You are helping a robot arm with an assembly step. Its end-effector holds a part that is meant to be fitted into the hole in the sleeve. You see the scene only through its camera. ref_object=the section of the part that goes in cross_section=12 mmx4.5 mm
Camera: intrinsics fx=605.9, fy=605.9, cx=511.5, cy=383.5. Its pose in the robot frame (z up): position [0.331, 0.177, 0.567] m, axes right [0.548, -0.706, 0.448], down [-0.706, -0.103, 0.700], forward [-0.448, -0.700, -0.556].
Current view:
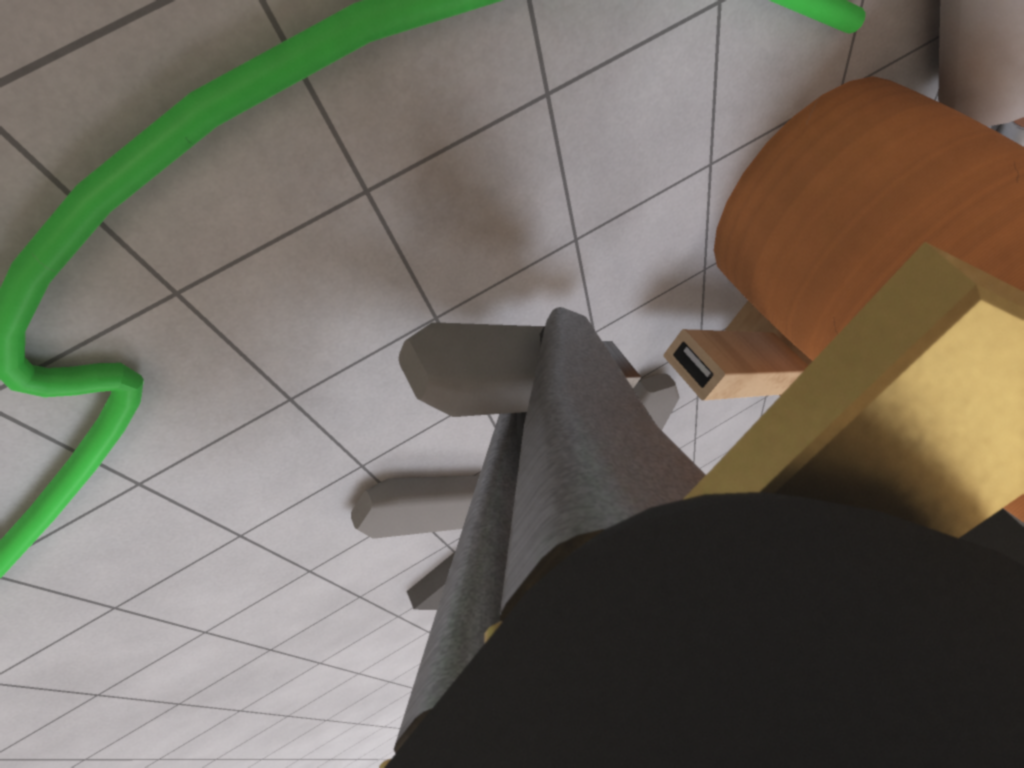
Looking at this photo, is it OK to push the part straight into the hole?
Yes. It's lined up and straight, so guide it straight in.

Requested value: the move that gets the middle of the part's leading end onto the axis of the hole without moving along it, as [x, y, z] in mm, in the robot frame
[-0.1, 0.0, -0.1]

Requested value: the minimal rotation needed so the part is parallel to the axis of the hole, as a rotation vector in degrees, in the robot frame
[0, 0, 0]

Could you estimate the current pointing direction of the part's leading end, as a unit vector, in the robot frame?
[0.19, -0.98, 0.00]
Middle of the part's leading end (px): [621, 365]
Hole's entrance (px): [692, 364]
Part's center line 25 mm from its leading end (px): [535, 367]

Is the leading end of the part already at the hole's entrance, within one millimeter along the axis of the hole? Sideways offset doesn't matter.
No
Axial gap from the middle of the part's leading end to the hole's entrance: 26 mm
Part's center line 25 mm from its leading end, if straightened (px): [535, 367]
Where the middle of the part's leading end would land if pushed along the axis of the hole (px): [693, 364]
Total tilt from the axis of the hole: 0.0 degrees
